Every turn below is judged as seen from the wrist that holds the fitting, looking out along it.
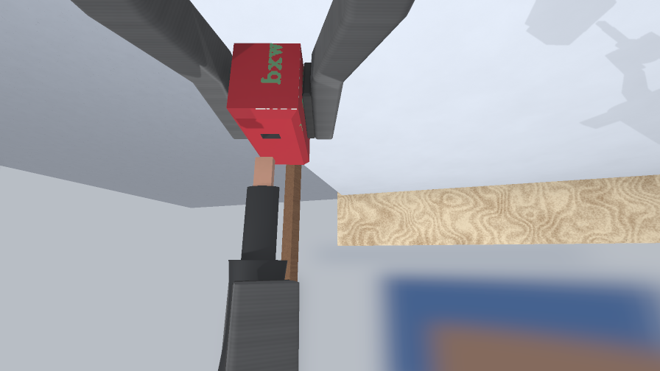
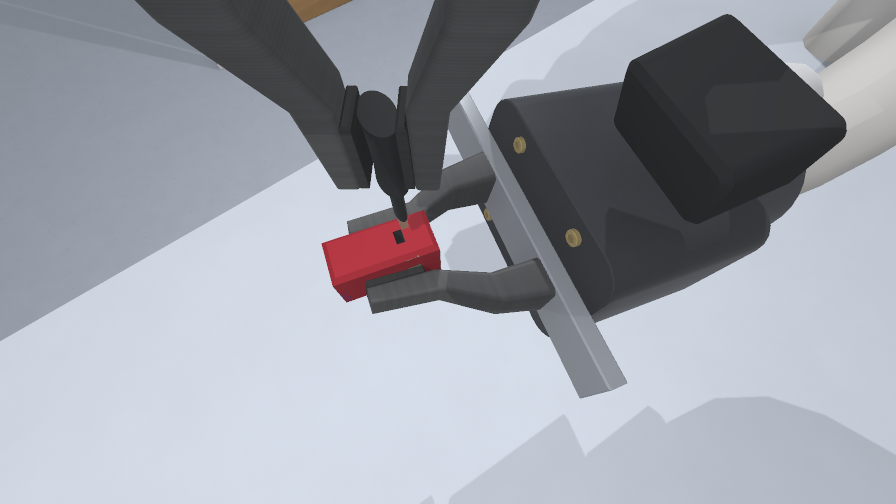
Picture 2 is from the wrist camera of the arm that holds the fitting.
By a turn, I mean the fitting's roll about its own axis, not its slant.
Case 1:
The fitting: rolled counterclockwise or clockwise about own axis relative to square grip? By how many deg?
counterclockwise, 24°
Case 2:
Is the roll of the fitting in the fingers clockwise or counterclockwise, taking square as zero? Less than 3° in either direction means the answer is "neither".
counterclockwise
